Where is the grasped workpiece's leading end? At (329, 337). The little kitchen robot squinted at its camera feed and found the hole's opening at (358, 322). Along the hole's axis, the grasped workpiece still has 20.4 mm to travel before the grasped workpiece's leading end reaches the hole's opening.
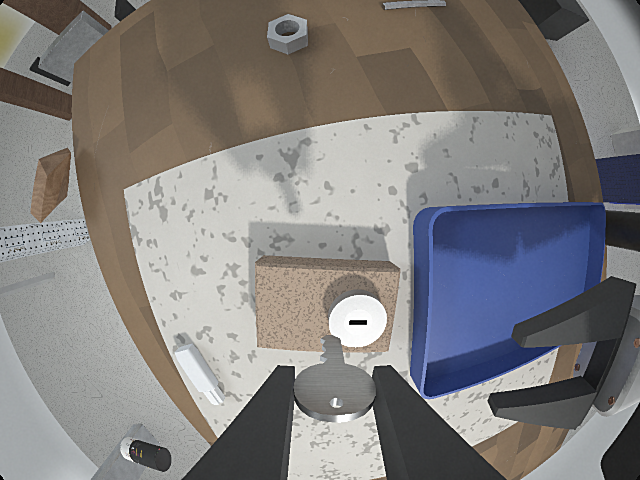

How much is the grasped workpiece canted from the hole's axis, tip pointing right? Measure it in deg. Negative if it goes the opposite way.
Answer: 0
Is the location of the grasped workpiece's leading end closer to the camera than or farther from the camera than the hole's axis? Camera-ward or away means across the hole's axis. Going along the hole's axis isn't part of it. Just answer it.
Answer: closer
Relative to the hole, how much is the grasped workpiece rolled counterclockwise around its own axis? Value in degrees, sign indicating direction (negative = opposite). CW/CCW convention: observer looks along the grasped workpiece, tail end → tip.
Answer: 1
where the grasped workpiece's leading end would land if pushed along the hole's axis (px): (327, 317)
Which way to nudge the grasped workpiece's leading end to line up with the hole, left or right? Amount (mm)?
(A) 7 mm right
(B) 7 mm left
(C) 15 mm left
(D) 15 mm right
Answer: D
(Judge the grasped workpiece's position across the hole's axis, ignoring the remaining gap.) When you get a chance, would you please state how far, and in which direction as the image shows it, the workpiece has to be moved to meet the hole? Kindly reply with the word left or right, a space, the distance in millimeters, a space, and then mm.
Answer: right 15 mm
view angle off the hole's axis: 27°
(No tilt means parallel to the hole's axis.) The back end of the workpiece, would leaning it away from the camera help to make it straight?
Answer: No
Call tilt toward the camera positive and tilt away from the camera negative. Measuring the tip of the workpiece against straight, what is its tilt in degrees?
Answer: +2°
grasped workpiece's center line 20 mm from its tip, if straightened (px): (331, 363)
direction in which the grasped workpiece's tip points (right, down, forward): [-0.02, -0.15, 0.99]
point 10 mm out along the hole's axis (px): (361, 331)
